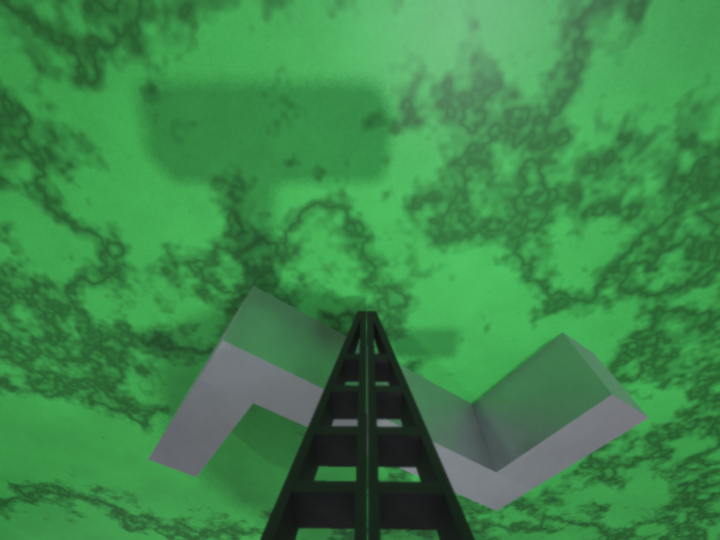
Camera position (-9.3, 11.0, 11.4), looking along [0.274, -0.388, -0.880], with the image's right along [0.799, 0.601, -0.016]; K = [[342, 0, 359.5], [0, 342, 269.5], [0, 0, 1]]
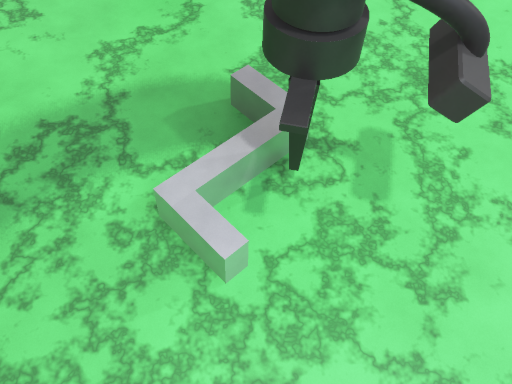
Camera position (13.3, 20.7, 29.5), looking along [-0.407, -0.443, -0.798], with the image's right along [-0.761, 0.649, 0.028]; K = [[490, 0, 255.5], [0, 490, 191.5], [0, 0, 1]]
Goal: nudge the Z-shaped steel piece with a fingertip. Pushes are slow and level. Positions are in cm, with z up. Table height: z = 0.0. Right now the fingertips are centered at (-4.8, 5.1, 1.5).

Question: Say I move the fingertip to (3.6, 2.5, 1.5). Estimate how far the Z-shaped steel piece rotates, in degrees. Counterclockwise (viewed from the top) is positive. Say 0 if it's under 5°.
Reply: -10

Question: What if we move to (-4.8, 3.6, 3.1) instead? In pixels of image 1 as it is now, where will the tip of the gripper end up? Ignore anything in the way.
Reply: (338, 379)

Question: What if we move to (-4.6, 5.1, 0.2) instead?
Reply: (371, 302)

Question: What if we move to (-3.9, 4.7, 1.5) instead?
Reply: (377, 338)
